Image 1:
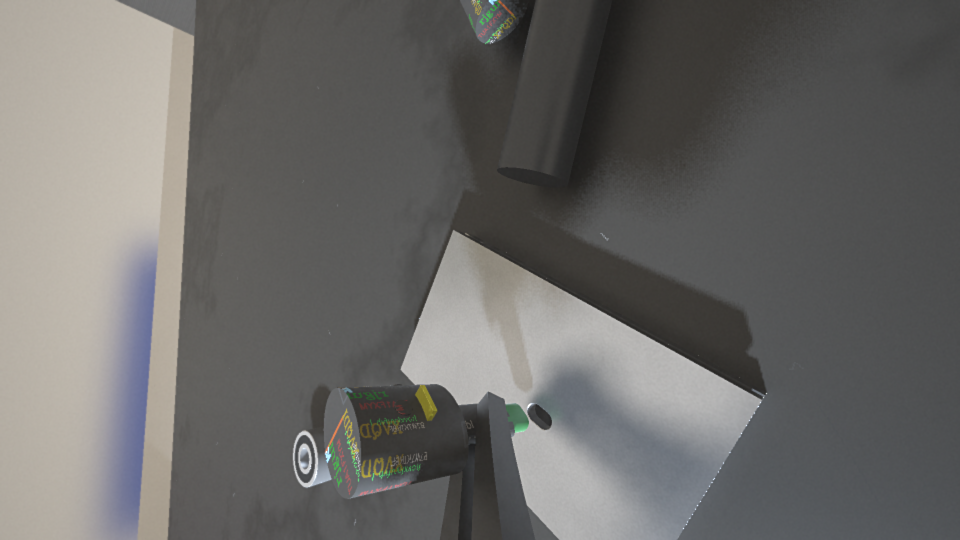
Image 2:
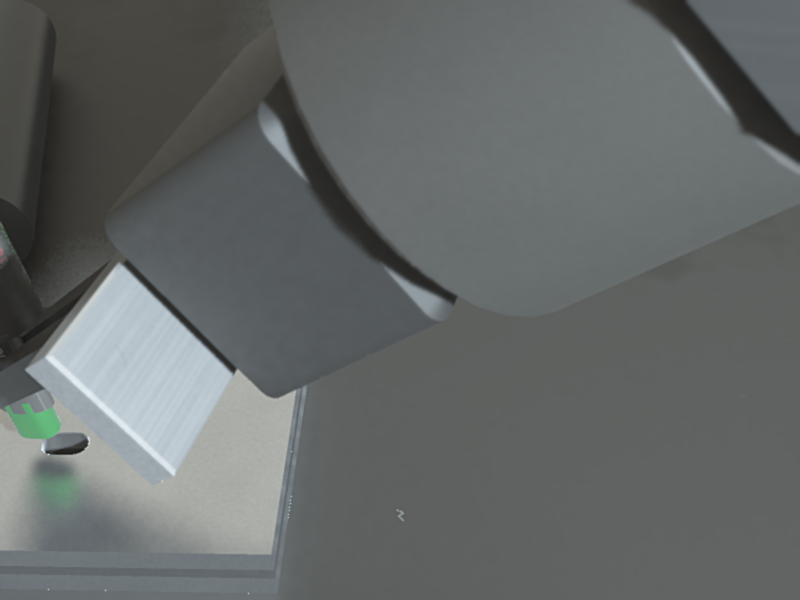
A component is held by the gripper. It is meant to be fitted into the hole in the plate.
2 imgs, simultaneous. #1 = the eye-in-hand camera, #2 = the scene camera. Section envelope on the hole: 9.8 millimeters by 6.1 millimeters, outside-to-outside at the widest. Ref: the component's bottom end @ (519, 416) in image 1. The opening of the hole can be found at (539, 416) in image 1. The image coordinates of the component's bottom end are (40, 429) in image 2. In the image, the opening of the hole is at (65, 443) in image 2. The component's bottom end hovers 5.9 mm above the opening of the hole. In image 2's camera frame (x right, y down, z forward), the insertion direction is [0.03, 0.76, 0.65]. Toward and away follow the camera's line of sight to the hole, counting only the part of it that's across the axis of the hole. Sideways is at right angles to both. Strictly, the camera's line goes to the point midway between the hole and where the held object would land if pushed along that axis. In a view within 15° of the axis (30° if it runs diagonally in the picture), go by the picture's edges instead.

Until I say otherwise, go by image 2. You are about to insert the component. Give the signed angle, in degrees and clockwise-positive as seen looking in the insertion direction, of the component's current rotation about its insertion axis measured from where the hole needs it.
+11°

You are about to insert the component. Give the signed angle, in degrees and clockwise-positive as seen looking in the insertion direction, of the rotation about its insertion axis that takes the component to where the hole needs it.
-11°

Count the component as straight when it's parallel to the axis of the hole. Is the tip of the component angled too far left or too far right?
Too far right

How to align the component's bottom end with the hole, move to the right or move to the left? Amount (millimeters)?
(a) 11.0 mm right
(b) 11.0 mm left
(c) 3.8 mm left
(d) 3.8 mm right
d

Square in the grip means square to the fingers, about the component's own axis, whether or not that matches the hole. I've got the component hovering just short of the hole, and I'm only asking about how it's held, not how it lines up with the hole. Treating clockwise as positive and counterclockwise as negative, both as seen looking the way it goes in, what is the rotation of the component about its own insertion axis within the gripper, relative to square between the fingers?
-4°
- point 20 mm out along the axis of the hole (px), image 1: (502, 429)
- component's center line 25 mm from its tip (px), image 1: (459, 424)
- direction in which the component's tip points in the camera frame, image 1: [0.75, 0.16, 0.64]
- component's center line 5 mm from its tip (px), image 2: (31, 412)
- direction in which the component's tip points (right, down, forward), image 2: [0.19, 0.75, 0.63]
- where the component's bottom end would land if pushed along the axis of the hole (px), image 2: (47, 448)
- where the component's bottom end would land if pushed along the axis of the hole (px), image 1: (529, 413)

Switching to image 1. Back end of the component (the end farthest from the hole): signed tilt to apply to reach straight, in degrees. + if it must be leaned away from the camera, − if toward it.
-6°

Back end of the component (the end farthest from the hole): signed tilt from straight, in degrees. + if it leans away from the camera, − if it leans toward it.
6°
